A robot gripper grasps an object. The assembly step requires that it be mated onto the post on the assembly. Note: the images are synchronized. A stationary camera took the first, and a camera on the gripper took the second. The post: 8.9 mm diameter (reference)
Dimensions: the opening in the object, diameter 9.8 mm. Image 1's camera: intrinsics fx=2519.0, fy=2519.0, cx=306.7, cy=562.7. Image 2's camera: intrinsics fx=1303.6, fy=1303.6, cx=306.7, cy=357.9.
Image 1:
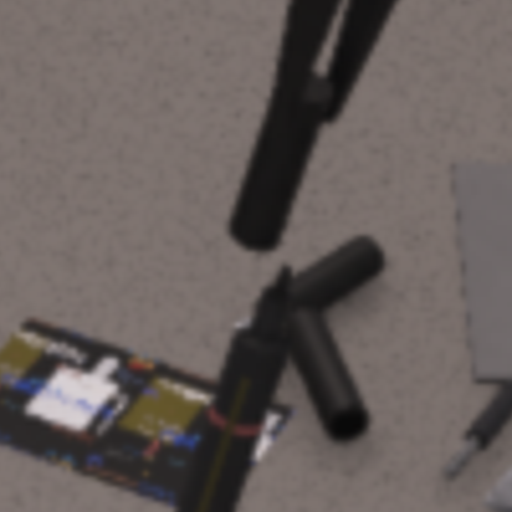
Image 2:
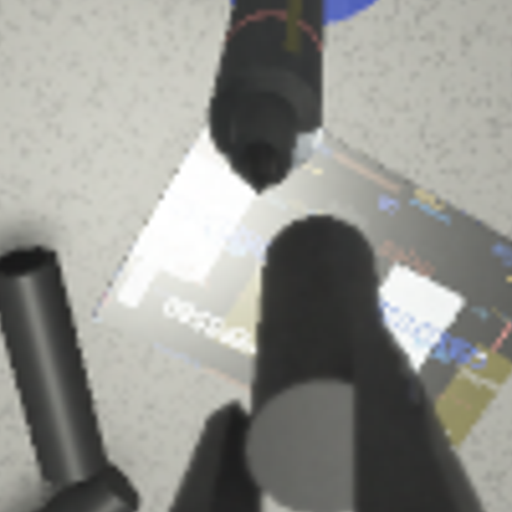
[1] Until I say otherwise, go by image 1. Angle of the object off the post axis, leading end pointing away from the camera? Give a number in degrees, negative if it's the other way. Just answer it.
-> 5
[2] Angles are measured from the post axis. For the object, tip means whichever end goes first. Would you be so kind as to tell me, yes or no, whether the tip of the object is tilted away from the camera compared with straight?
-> Yes
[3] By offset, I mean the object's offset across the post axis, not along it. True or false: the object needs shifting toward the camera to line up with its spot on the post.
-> True
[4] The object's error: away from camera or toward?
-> Away from the camera.
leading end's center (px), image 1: (253, 235)
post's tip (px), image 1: (286, 267)
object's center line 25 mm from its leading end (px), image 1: (281, 153)
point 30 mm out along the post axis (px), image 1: (322, 161)
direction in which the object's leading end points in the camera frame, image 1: [-0.28, 0.70, 0.65]
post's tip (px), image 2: (258, 183)
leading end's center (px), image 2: (319, 268)
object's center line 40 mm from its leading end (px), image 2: (323, 425)
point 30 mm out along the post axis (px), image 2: (244, 304)
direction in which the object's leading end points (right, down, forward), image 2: [0.00, -0.42, 0.91]
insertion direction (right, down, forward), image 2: [0.01, -0.50, 0.86]
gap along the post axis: 1 mm
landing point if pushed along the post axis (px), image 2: (319, 264)
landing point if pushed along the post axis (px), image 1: (252, 239)
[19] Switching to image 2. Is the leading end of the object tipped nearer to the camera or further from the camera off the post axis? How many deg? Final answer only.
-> further, 5°
